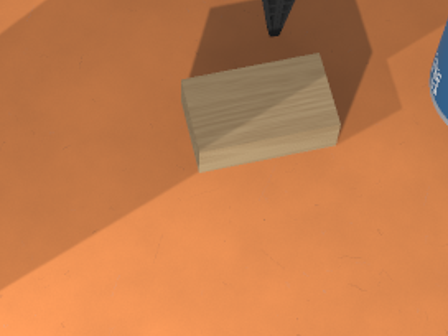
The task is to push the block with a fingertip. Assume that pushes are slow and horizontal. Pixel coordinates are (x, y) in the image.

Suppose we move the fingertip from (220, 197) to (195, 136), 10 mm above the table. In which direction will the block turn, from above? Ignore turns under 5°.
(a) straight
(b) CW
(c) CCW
b
